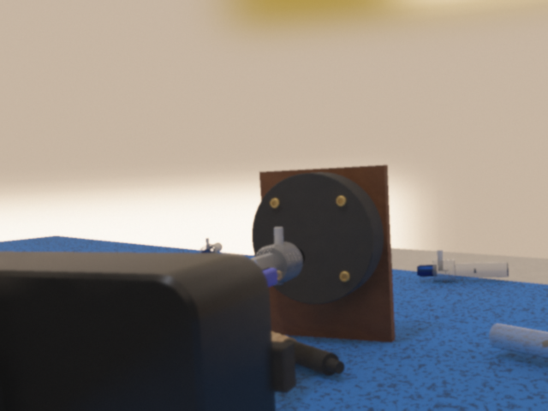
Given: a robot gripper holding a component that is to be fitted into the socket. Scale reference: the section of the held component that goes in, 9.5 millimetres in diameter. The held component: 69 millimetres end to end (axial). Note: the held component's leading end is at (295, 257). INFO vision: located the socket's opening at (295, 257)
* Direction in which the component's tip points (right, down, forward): [0.42, -0.06, 0.91]
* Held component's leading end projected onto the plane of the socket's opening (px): (316, 250)
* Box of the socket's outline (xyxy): [286, 247, 304, 267]
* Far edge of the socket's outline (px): (286, 260)

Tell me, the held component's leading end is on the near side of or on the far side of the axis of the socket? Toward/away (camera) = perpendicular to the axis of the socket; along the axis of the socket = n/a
Near side

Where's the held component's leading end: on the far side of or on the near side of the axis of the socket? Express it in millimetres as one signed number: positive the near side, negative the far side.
12.8
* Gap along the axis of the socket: 27.6 mm
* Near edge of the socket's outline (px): (304, 254)
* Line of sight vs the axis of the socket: 25 degrees
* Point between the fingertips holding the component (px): (256, 274)
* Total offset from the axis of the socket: 12.8 mm
